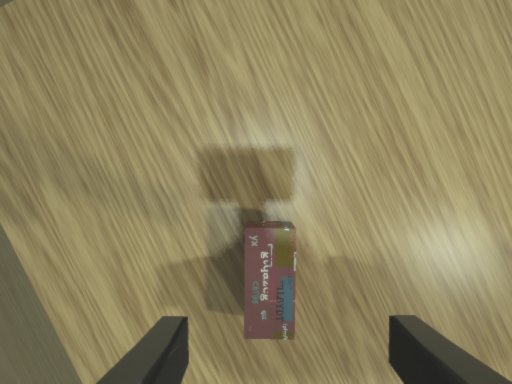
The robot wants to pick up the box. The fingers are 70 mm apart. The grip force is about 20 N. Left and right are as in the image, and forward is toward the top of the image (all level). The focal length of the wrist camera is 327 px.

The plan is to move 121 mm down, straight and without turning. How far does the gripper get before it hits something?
About 117 mm

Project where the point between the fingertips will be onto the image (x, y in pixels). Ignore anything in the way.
(273, 255)

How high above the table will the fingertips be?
-5 mm

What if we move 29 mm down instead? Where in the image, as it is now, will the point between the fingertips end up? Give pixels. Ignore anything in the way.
(281, 306)
